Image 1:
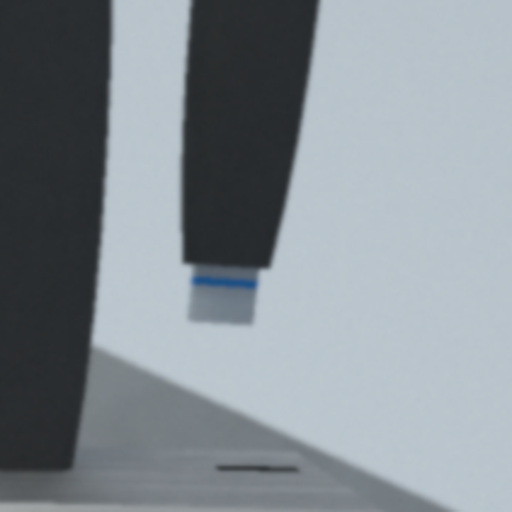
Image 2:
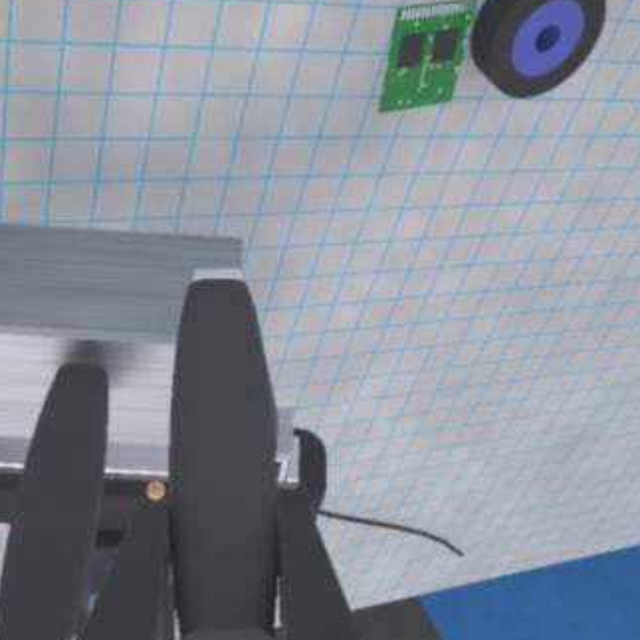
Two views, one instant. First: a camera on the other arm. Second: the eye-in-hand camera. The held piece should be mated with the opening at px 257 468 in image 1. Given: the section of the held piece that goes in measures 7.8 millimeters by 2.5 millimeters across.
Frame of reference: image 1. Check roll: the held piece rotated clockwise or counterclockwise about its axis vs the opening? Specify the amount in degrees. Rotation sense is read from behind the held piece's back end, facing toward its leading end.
Counterclockwise, 3°

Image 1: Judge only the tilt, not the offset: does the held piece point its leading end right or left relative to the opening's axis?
Left

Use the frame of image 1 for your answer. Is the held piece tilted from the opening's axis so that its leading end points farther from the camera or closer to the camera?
Closer

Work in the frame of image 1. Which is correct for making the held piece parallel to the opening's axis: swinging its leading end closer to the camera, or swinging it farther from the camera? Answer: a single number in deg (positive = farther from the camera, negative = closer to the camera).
2

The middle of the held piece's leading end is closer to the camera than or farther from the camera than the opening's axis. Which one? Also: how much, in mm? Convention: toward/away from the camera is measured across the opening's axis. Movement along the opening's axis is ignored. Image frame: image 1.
Farther, 36 mm

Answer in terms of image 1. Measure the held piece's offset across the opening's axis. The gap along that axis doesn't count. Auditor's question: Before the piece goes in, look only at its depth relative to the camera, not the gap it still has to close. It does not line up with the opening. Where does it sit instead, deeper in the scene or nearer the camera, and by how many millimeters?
Deeper in the scene, 36 mm

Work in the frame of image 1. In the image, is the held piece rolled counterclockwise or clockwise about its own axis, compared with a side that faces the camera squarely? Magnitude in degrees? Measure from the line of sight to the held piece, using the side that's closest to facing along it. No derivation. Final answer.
Counterclockwise, 14°
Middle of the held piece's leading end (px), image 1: [219, 323]
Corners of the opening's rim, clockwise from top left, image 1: [213, 465], [295, 466], [302, 472], [218, 470]
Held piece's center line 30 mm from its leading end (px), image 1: [247, 66]
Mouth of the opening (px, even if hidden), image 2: [198, 386]
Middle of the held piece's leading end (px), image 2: [217, 275]
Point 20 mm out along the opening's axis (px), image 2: [193, 459]
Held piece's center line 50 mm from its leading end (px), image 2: [223, 497]
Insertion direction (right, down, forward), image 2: [0.02, -0.70, 0.72]
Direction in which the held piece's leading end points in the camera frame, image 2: [-0.03, -0.68, 0.74]
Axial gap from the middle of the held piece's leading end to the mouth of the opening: 11 mm
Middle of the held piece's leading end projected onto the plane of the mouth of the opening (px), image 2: [219, 235]
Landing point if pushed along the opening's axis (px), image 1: [213, 416]
